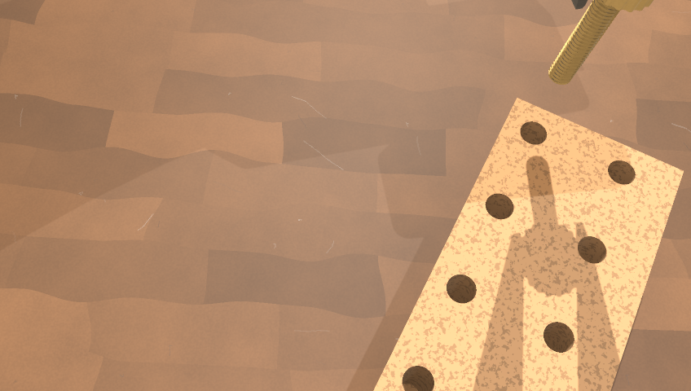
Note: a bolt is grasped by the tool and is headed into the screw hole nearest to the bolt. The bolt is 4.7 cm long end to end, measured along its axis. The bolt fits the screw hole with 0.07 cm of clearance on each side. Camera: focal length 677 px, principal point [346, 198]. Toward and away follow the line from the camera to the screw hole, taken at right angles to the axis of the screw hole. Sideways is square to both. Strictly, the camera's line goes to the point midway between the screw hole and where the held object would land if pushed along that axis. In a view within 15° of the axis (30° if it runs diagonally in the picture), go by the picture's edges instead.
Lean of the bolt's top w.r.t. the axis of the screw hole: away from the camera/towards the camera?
away

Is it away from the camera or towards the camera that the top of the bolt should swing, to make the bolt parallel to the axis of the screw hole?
towards

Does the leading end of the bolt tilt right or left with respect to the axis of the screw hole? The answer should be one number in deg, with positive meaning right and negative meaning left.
-4

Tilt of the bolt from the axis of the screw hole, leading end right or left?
left

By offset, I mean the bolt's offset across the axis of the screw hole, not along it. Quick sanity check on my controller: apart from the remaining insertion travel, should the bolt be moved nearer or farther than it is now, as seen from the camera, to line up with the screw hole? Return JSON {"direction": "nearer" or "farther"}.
{"direction": "nearer"}

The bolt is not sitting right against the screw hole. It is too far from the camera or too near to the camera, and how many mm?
Too far from the camera, by 6 mm.

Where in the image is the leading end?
[559, 75]

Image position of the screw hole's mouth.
[533, 132]

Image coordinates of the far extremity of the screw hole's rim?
[538, 123]

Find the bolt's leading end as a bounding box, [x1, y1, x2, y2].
[547, 66, 570, 85]

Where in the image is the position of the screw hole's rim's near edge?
[528, 142]

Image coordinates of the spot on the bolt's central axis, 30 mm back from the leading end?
[602, 10]

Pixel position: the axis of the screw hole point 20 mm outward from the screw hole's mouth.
[551, 100]

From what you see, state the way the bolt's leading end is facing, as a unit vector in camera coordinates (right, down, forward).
[-0.13, 0.45, 0.88]

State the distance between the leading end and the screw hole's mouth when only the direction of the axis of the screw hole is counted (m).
0.025 m

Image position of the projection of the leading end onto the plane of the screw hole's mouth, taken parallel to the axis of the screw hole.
[536, 118]
